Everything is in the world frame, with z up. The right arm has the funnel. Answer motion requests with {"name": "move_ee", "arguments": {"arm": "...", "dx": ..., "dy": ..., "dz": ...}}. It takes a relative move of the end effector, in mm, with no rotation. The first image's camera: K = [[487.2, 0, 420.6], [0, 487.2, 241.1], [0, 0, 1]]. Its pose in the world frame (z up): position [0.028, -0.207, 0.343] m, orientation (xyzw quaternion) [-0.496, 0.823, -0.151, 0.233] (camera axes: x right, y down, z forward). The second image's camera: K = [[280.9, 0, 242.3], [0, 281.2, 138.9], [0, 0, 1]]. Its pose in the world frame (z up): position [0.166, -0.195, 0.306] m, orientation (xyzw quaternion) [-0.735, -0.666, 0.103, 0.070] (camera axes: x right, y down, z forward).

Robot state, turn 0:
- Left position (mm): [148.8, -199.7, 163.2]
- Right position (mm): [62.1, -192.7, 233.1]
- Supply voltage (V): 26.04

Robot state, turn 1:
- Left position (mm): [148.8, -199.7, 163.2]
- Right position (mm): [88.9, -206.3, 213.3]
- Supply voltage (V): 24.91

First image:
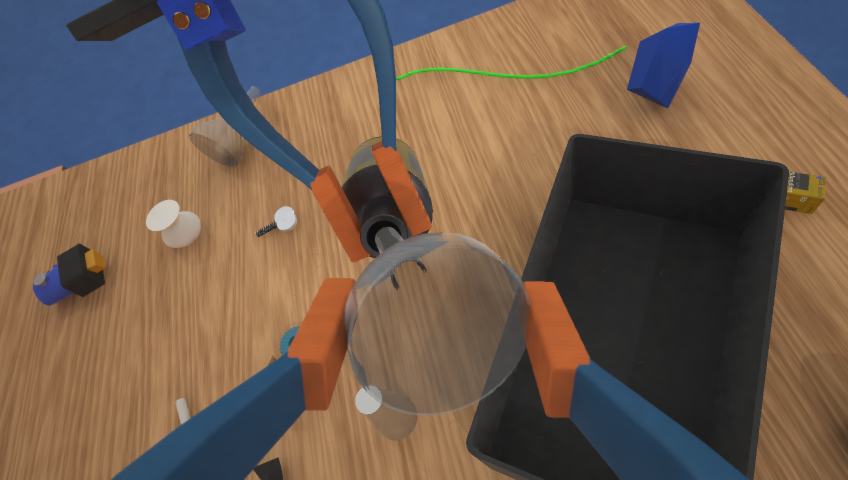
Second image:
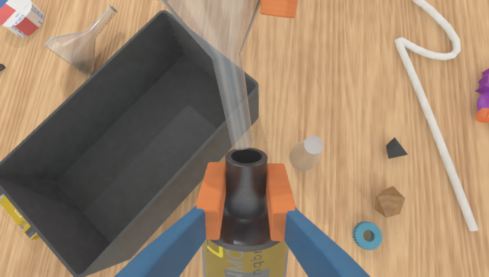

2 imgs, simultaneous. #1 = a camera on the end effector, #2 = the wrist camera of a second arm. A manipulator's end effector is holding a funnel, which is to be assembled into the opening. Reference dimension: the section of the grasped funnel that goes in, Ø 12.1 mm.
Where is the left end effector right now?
[148.8, -199.7, 163.2]
